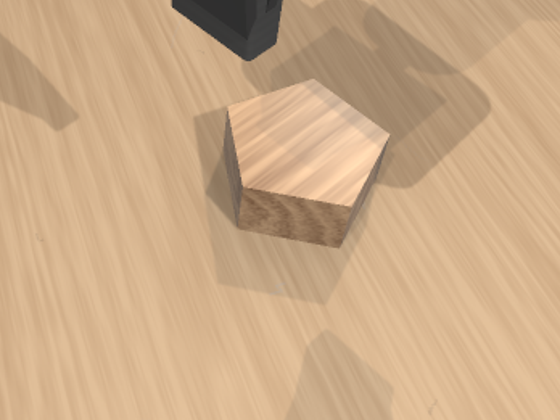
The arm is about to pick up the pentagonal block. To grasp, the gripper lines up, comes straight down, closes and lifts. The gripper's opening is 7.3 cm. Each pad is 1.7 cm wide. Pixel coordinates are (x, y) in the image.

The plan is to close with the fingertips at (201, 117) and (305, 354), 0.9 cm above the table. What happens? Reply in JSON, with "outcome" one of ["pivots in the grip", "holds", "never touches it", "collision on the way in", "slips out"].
{"outcome": "holds"}
